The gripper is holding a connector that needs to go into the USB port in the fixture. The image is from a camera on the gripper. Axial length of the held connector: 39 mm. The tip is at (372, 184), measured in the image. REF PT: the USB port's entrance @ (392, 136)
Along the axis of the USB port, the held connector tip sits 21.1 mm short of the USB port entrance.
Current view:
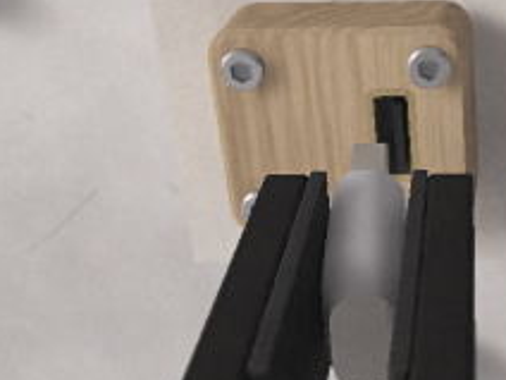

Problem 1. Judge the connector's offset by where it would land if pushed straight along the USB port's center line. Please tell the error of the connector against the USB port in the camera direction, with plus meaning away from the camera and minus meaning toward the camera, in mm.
-1.5 mm
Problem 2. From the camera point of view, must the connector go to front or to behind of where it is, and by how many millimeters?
To behind, 1.5 mm
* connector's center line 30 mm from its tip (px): (367, 299)
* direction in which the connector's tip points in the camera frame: [-0.08, -0.48, 0.87]
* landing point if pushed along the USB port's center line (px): (391, 125)
